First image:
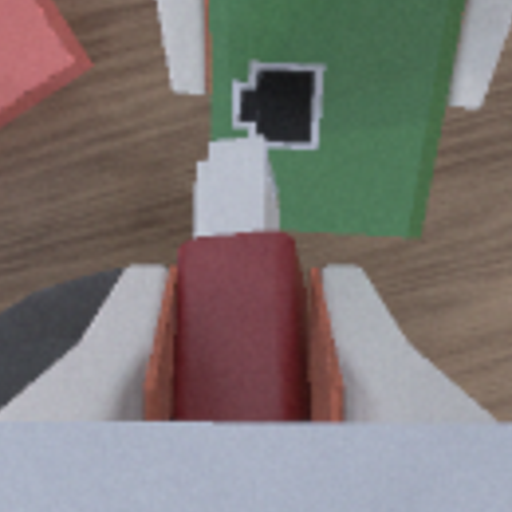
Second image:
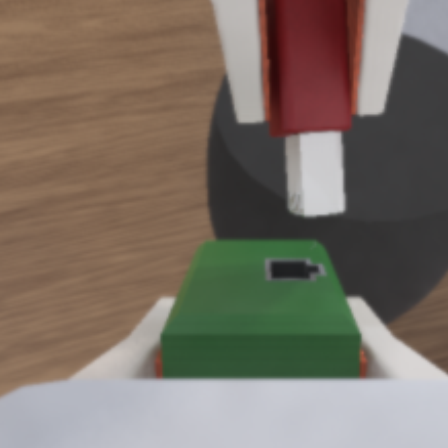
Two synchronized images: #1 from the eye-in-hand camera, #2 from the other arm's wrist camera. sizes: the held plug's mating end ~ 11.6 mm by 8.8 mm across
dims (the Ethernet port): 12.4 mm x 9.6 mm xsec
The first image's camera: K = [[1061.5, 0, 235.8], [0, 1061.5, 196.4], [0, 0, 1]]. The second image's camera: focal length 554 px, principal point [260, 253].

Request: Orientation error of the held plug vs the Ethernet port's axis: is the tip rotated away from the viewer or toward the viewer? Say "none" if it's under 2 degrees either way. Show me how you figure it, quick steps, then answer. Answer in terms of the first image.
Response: If it were straight, the held plug would be seen about 44° from end-on
It's seen about 50° from end-on
Its rear end leans 50 - 44 = 6° away from the viewer, so its tip points toward the viewer
So: toward
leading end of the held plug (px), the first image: [244, 168]
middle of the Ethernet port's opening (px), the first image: [284, 107]
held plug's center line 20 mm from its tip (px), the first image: [244, 306]
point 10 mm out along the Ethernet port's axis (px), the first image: [281, 159]
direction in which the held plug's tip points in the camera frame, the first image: [0.01, -0.79, 0.62]
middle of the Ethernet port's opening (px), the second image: [289, 269]
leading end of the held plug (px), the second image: [312, 212]
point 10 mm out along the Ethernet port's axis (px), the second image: [290, 220]
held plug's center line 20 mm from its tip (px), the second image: [307, 106]
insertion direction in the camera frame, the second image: [0.00, 0.96, 0.27]
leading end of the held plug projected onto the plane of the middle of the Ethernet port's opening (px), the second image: [311, 268]
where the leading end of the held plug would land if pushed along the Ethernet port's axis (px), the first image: [250, 108]
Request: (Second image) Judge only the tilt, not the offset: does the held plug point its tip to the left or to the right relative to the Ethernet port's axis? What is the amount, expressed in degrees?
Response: right, 4 degrees
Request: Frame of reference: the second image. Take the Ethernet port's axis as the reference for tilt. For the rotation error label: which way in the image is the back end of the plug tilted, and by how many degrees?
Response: Left, 4°
